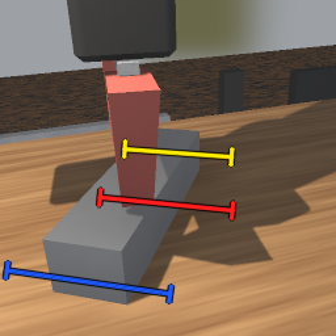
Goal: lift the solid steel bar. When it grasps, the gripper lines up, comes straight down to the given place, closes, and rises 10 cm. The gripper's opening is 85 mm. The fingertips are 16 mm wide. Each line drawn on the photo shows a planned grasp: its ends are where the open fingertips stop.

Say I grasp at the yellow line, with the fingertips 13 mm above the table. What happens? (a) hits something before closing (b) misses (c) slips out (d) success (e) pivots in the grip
e
